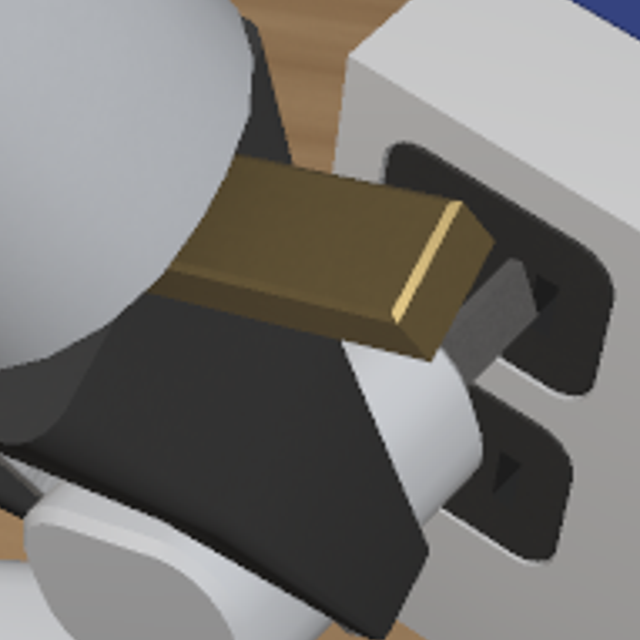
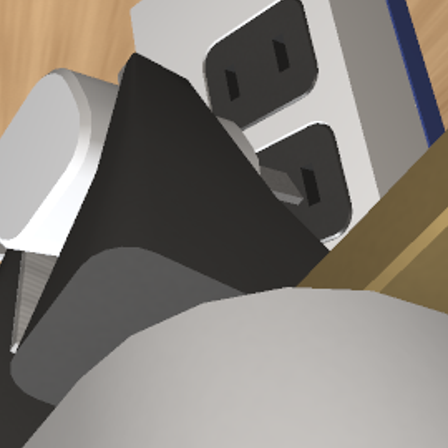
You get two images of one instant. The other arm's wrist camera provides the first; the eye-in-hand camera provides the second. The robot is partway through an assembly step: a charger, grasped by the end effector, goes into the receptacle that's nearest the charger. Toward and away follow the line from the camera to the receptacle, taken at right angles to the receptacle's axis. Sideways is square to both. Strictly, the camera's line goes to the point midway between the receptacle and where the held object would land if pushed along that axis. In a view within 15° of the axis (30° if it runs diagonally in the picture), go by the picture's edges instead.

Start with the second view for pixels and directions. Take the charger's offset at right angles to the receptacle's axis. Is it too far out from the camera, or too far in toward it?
Too far in toward the camera, 1.5 mm.
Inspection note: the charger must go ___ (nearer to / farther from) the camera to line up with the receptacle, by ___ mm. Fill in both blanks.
Farther from, 1.5 mm
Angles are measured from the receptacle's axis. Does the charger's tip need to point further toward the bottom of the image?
No
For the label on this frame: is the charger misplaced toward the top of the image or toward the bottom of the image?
Bottom
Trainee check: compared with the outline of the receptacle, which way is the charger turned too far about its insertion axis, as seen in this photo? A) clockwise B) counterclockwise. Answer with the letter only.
B
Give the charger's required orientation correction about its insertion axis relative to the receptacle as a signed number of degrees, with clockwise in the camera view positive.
24°
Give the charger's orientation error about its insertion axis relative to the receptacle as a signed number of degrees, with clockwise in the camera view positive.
-24°
